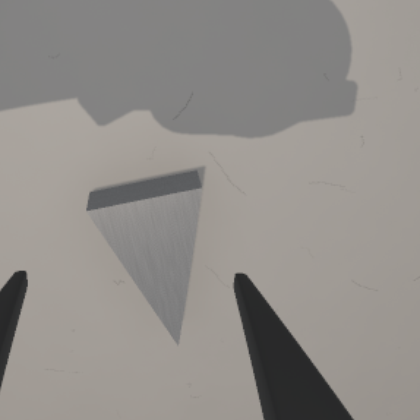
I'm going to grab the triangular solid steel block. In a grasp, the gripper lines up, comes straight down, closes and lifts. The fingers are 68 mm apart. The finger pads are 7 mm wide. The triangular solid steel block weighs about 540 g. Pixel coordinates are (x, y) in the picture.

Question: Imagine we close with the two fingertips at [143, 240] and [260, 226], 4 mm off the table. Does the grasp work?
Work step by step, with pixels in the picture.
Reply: Way in: a finger hits the triangular solid steel block at [142, 253].
Answer: No
